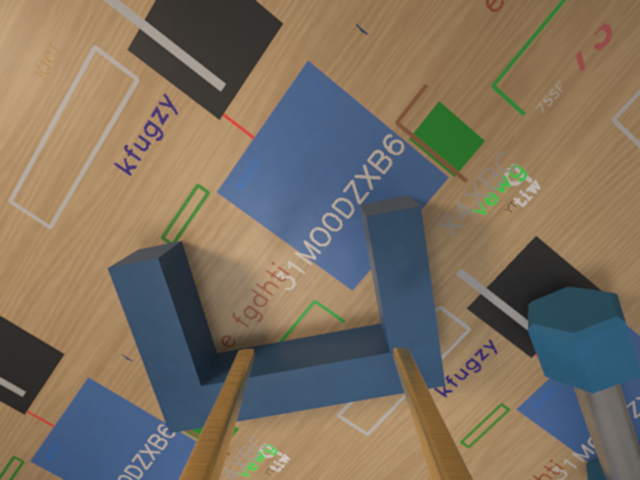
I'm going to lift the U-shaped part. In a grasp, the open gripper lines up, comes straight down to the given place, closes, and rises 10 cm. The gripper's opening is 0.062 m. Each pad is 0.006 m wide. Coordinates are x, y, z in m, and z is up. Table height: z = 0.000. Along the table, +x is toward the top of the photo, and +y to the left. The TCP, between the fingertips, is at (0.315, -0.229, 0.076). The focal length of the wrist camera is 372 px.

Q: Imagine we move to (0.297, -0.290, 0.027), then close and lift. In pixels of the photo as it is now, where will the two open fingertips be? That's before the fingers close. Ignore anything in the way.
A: (375, 335) and (481, 334)

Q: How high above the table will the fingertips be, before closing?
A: 0.027 m

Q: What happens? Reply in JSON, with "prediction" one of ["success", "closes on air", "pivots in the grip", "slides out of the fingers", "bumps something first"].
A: {"prediction": "success"}

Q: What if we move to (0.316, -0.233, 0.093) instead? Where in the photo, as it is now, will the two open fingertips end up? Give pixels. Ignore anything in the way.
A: (257, 374) and (411, 373)

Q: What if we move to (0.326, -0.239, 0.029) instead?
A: (286, 289) and (397, 288)
